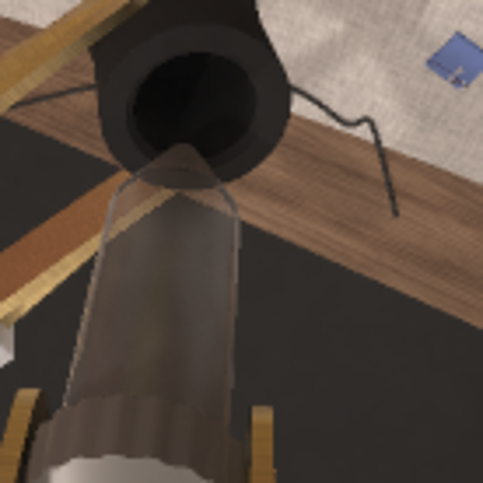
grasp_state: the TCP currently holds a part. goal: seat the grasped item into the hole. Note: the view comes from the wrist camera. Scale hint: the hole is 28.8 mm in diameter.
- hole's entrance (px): (196, 112)
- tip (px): (183, 156)
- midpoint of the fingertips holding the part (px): (147, 413)
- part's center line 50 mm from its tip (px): (162, 300)
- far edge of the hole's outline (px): (209, 162)
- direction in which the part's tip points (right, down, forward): [0.02, -0.68, 0.73]
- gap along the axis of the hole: 1.8 mm
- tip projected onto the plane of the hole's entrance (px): (182, 152)
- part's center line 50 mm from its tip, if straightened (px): (217, 297)

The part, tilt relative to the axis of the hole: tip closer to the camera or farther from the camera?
farther

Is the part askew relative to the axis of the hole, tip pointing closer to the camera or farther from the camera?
farther

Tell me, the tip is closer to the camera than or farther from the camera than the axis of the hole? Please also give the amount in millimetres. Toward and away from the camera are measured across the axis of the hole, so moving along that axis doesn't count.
farther, 9.6 mm

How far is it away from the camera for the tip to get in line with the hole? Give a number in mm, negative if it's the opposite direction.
-9.6

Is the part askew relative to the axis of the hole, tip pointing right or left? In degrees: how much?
right, 11.9 degrees

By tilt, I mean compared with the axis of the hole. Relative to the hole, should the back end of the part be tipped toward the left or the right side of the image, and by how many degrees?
Toward the right side, 11.9 degrees
